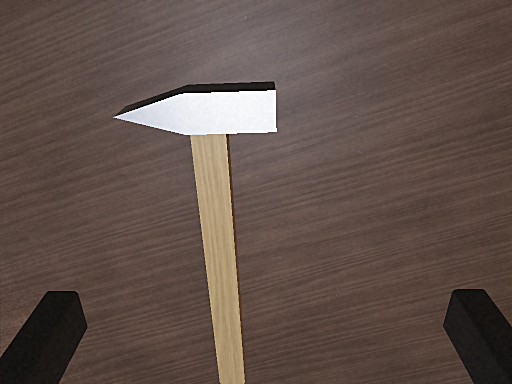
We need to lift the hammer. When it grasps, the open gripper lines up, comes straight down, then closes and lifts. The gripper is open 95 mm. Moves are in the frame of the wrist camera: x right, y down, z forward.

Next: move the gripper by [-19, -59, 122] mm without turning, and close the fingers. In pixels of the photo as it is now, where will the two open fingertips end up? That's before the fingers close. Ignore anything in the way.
[144, 142] and [310, 141]

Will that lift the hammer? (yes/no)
yes

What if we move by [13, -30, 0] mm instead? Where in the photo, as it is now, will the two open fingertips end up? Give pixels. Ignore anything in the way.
[132, 194] and [495, 191]
